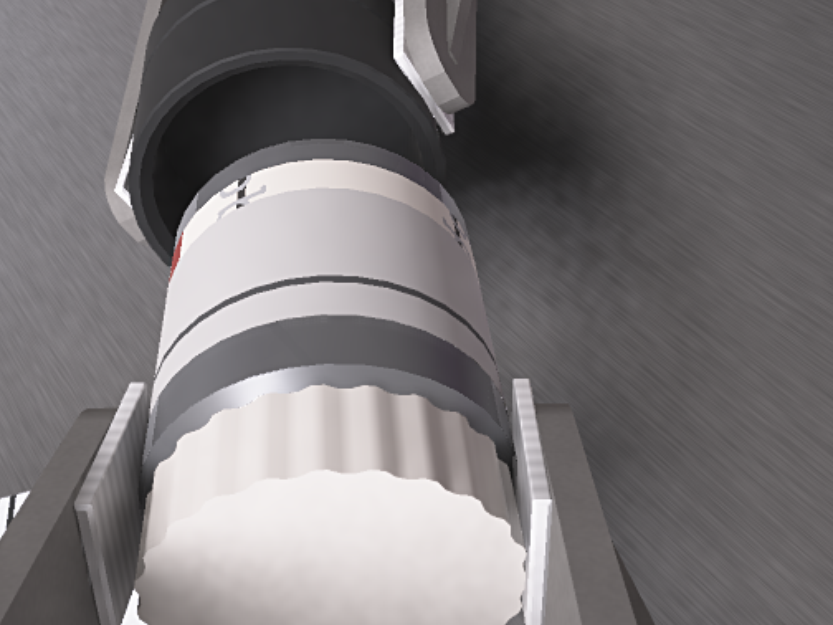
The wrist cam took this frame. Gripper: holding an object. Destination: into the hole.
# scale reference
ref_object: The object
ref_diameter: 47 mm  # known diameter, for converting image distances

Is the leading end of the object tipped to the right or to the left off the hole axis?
Right

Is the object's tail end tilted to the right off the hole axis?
No

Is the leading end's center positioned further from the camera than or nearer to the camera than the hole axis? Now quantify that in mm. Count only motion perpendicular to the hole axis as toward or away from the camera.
Nearer, 1.7 mm

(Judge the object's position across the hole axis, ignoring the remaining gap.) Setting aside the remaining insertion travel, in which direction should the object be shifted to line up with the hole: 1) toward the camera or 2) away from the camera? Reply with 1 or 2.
2

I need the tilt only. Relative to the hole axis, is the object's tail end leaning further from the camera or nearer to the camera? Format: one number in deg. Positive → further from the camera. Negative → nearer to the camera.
-1.2
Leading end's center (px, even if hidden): (324, 258)
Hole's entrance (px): (291, 193)
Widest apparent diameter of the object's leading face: 268 px
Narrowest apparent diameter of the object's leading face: 211 px
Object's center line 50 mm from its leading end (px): (332, 506)
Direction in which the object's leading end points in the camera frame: [-0.09, -0.65, 0.75]
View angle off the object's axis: 37.7°
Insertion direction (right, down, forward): [-0.13, -0.66, 0.74]
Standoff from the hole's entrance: 21.1 mm
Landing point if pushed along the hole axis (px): (316, 183)
